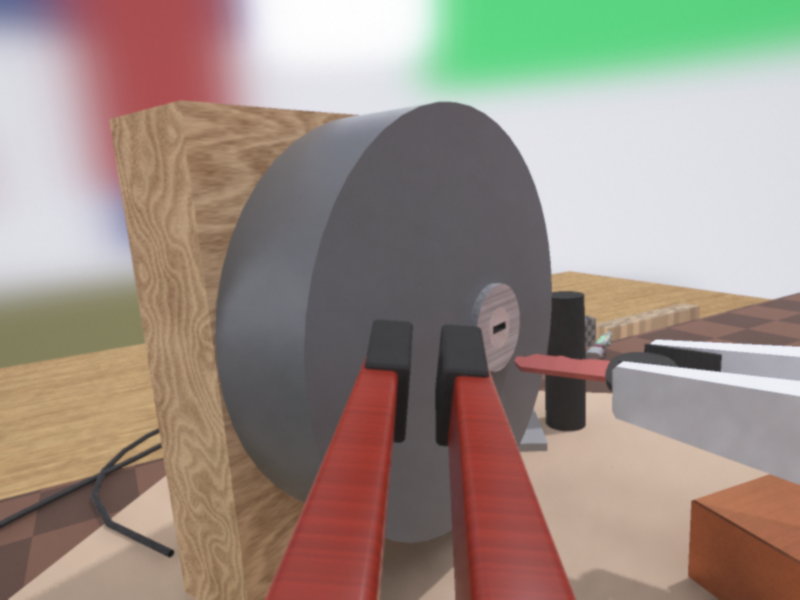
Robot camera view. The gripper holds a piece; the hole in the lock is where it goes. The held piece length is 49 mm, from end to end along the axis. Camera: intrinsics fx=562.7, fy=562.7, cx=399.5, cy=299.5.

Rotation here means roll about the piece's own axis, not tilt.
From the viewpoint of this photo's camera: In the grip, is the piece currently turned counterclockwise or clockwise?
counterclockwise

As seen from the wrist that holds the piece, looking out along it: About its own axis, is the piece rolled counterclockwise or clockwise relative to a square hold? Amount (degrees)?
18.5° counterclockwise

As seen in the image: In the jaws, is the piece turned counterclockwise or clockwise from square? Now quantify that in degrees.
18.5° counterclockwise
